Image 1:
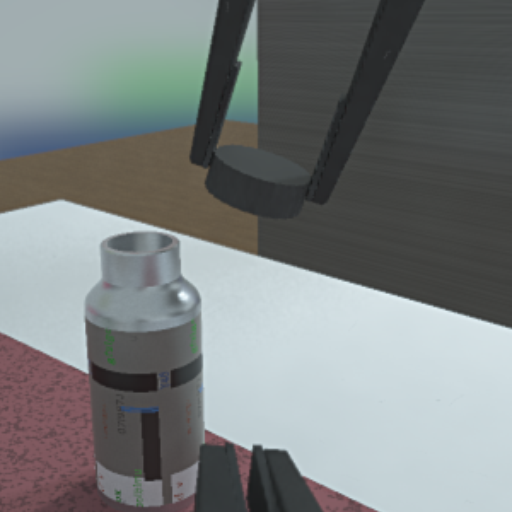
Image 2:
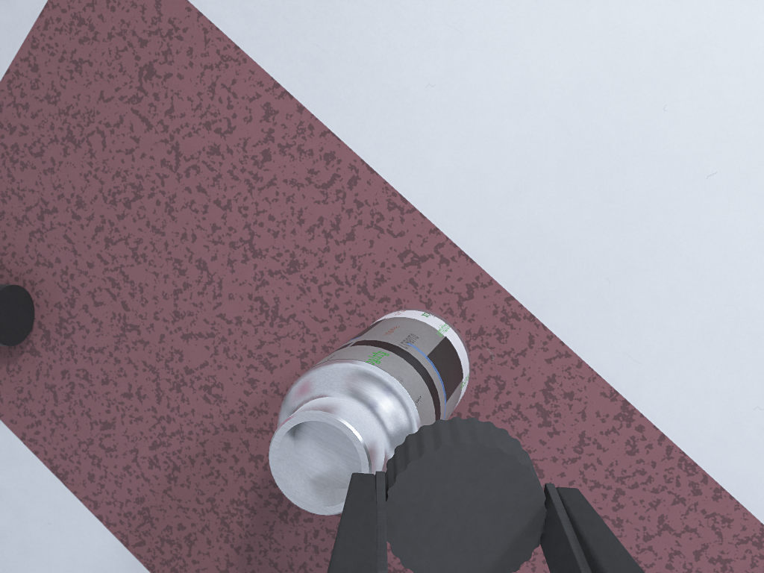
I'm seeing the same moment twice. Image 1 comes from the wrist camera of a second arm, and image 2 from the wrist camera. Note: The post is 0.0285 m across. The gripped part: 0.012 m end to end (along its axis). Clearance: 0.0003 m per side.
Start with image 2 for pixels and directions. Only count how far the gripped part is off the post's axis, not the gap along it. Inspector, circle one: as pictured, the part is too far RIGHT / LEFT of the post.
Right
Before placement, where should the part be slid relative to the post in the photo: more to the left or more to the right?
It should be slid more to the left.
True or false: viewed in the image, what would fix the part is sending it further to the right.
False
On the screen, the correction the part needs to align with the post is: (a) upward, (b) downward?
(b) downward
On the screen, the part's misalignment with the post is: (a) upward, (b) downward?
(a) upward
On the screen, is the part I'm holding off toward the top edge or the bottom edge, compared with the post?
top
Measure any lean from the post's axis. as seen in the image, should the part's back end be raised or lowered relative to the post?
it should be raised.
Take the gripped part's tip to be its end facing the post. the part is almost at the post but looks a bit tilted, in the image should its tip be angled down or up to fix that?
its tip should be angled down.
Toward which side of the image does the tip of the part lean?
Left
